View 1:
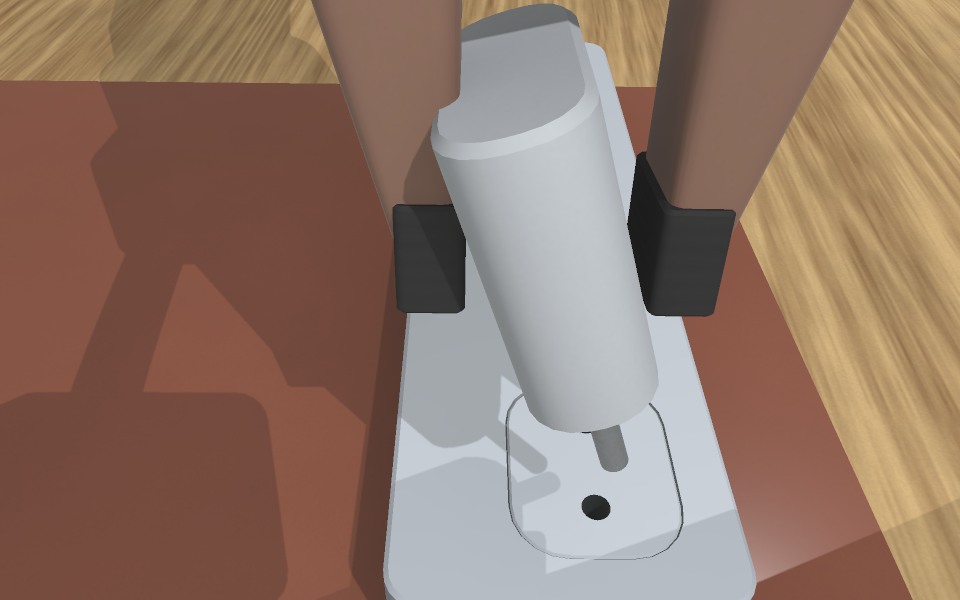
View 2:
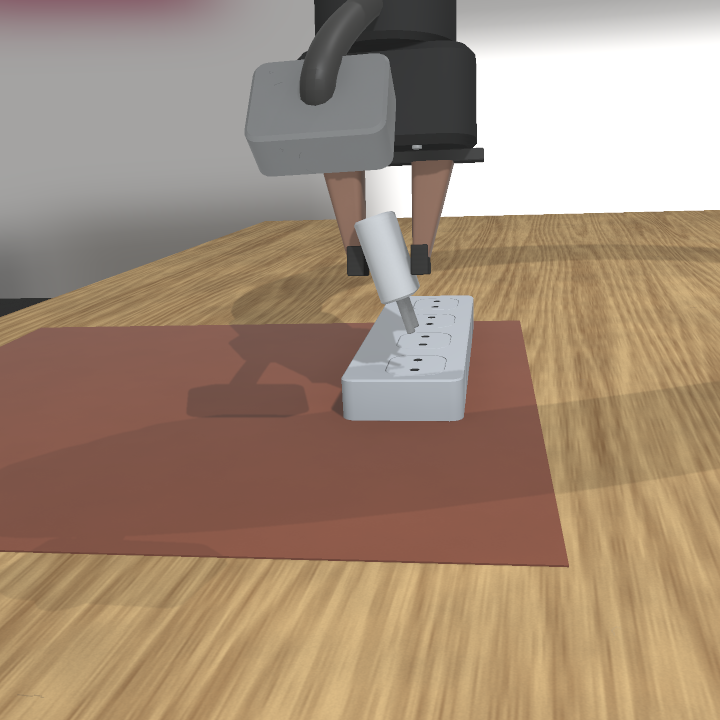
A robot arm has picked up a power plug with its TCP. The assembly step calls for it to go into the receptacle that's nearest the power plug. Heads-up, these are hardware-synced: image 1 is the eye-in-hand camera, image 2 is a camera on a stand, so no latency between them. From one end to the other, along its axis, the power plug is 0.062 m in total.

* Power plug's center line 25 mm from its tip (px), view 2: (397,284)
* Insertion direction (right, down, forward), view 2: [0.05, 0.96, 0.27]
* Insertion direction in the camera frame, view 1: [-0.02, 0.74, 0.68]
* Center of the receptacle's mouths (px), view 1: (590,463)
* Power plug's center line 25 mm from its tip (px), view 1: (574,302)
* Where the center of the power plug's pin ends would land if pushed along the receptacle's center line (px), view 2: (414,367)
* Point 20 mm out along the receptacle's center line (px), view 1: (604,393)
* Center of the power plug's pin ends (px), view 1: (607,417)

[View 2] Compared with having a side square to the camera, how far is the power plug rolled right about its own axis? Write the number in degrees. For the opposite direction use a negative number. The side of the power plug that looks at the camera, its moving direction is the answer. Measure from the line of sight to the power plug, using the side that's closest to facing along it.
-8.9
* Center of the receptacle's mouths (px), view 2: (416,364)

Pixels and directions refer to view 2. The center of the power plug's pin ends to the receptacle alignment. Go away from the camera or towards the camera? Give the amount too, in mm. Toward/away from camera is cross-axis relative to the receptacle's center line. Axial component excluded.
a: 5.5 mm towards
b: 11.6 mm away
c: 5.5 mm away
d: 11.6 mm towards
c

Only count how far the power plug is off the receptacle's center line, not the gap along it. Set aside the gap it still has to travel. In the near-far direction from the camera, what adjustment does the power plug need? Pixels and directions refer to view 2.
Move it farther from the camera.
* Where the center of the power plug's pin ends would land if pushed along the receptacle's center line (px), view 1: (591,488)

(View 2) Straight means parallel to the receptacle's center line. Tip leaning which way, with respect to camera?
Toward the camera.

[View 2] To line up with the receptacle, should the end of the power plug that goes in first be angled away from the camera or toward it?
away

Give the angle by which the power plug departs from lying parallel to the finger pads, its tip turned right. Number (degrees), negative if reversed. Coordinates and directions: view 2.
17.9
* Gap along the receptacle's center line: 20.5 mm

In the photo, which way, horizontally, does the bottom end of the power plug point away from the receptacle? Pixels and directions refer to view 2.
Right

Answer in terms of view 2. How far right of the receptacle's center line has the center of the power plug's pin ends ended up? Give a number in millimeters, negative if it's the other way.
-0.8

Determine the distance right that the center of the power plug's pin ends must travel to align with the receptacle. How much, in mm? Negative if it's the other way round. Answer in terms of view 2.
0.8
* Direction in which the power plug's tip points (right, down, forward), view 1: [0.29, 0.76, 0.59]
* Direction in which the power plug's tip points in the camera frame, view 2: [0.34, 0.93, 0.13]
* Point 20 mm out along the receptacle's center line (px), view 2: (415,328)
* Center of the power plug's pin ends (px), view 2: (413,330)
